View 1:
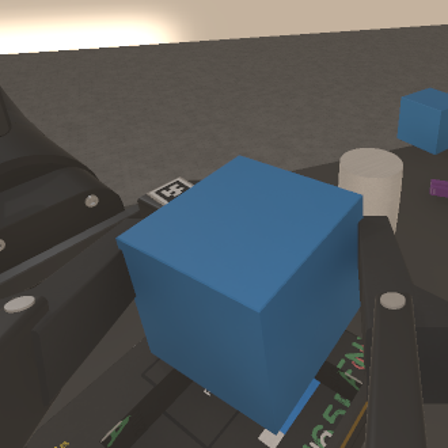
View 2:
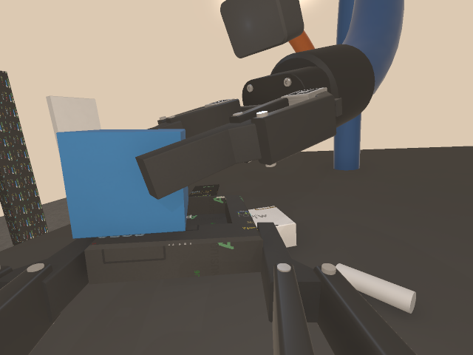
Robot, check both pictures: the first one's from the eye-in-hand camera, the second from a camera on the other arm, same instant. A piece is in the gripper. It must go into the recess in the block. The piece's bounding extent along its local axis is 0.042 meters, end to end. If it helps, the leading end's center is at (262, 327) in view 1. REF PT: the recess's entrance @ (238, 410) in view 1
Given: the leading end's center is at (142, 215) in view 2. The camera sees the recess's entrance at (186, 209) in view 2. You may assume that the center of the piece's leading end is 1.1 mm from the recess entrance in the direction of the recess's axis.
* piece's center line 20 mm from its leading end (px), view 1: (255, 278)
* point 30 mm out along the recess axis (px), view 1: (224, 330)
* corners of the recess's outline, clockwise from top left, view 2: (152, 198), (225, 196), (232, 223), (130, 228)
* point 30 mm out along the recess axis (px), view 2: (184, 155)
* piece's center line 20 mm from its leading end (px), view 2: (138, 176)
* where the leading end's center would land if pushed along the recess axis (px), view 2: (142, 217)
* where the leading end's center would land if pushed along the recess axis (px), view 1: (262, 330)
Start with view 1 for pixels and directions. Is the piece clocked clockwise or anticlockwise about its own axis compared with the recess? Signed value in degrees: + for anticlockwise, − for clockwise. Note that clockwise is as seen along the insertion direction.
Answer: 2.4
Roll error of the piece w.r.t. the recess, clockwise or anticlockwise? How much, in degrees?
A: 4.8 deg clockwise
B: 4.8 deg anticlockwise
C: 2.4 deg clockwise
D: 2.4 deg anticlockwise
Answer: D
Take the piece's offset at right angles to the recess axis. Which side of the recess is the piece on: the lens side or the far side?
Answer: the far side
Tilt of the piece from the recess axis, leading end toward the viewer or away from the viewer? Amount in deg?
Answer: 0.7 deg toward
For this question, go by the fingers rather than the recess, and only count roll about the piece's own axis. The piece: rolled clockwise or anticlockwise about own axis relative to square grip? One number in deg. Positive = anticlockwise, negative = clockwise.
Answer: -29.9
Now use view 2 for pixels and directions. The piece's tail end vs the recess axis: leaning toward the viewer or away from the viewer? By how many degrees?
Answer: 0.8 deg toward
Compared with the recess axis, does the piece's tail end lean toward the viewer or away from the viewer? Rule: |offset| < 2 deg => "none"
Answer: none
